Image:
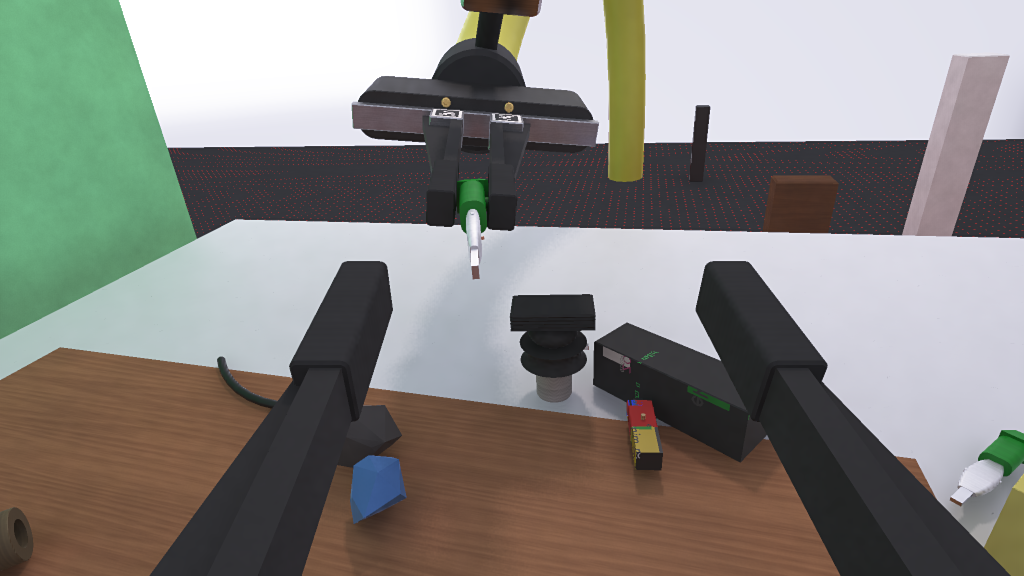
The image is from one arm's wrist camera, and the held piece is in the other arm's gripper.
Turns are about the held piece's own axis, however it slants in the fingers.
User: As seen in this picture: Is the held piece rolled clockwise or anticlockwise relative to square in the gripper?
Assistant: anticlockwise
